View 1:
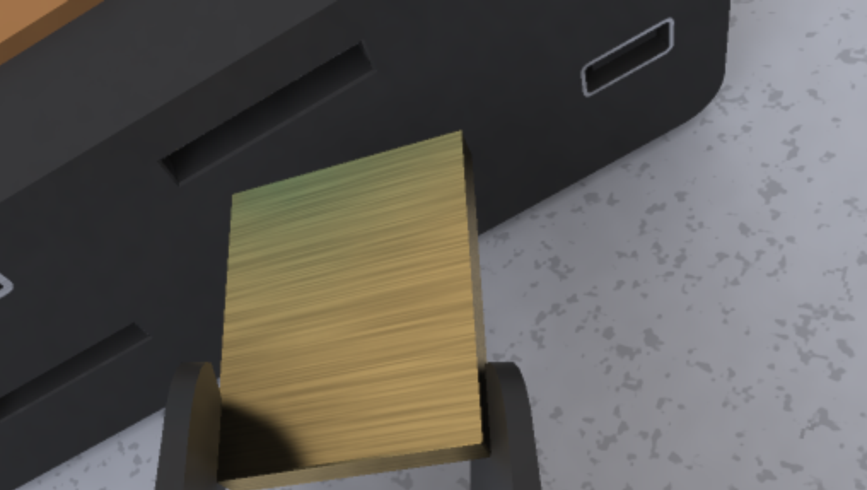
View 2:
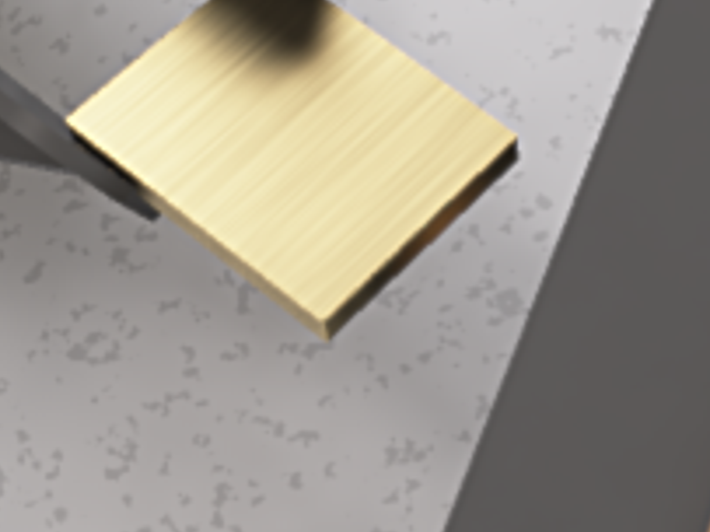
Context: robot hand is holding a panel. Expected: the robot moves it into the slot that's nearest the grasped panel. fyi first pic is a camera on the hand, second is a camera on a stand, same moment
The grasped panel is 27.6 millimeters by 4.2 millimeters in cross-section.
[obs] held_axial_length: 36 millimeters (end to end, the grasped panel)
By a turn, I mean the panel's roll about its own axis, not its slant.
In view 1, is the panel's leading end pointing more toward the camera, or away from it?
away
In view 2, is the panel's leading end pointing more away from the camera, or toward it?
toward
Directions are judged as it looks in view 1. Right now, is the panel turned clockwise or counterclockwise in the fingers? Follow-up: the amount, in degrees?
23 deg counterclockwise
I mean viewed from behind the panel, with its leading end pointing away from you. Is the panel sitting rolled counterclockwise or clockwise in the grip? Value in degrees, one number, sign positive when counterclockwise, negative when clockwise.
+23
